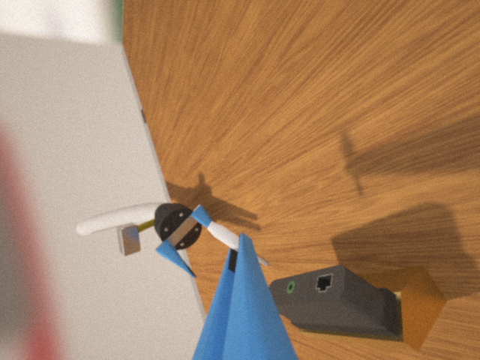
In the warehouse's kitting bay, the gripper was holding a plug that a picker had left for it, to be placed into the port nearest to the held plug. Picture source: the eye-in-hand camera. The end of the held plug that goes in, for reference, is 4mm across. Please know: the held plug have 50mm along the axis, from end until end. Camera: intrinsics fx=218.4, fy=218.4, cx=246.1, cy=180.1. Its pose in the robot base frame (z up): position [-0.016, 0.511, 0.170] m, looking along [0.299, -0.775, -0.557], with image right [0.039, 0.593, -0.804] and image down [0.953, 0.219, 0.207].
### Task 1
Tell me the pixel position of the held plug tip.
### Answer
(268, 264)
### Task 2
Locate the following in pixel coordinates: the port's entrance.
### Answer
(290, 287)
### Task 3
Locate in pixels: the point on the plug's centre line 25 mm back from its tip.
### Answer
(239, 245)
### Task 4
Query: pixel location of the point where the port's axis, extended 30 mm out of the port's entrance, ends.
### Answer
(257, 266)
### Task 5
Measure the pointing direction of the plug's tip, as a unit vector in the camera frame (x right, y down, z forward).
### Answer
[0.80, 0.58, 0.13]
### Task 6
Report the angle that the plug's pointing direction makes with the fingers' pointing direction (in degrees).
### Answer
90.0
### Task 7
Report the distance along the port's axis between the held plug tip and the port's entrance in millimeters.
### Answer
25.3 mm
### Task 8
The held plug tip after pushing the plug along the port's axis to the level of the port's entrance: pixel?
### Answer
(297, 282)
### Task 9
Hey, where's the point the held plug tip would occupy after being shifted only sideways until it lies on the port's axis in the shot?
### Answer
(262, 269)
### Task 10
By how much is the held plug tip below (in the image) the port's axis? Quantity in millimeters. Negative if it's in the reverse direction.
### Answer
-5.1
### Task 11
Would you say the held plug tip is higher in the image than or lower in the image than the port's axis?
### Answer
higher
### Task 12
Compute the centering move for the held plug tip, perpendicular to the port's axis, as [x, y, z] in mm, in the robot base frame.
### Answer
[5.7, -3.8, 2.2]
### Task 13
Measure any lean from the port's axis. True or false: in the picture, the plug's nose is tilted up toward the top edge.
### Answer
False
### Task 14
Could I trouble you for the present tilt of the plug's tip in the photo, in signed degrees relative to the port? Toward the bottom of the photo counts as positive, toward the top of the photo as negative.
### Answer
+1.6°
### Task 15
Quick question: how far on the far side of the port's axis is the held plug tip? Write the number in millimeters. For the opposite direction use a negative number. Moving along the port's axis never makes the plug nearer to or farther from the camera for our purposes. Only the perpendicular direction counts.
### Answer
-5.1
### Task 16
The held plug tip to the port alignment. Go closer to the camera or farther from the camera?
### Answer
farther
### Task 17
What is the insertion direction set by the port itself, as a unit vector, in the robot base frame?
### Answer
[0.59, 0.53, -0.61]
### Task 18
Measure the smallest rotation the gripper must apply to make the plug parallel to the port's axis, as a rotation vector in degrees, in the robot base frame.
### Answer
[0, 2, 2]
